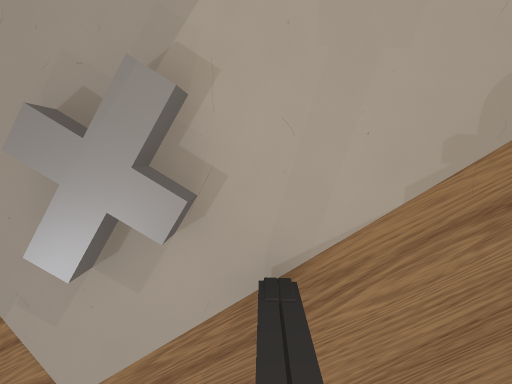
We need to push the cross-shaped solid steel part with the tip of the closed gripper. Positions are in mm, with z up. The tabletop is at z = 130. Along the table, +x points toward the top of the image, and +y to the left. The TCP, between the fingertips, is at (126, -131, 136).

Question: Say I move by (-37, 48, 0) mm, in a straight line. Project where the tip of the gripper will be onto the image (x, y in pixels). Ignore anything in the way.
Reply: (192, 353)

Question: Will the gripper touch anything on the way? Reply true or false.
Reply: false

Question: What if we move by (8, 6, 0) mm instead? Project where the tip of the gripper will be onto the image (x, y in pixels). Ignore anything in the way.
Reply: (265, 280)
